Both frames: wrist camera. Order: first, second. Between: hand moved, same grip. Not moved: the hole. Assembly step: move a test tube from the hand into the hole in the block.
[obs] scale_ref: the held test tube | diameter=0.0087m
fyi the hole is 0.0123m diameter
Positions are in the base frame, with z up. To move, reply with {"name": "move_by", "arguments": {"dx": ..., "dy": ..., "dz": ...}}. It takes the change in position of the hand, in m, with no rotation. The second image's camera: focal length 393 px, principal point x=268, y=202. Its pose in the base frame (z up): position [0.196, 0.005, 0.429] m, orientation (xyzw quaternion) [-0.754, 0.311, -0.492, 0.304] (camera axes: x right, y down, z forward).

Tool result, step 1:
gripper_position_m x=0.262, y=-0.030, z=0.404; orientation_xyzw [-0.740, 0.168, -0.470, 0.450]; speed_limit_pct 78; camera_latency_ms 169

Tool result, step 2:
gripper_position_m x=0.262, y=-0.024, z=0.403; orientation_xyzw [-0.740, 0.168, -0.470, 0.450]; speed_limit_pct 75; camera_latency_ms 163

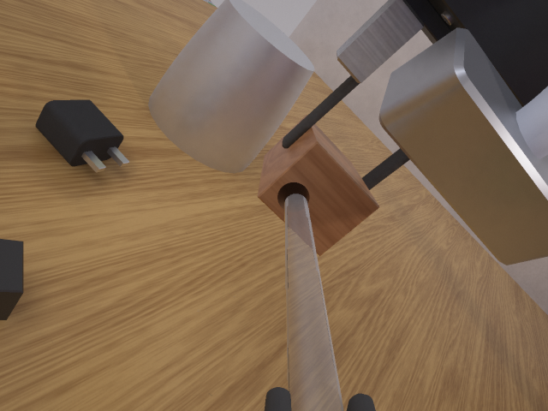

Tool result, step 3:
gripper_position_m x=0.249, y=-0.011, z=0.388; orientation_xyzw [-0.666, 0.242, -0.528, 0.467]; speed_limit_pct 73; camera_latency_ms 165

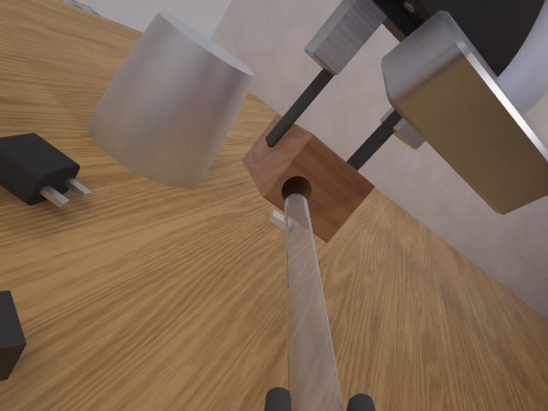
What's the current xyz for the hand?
x=0.249, y=-0.011, z=0.388

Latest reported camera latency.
165 ms

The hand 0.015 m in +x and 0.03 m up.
{"name": "move_by", "arguments": {"dx": 0.015, "dy": 0.000, "dz": 0.030}}
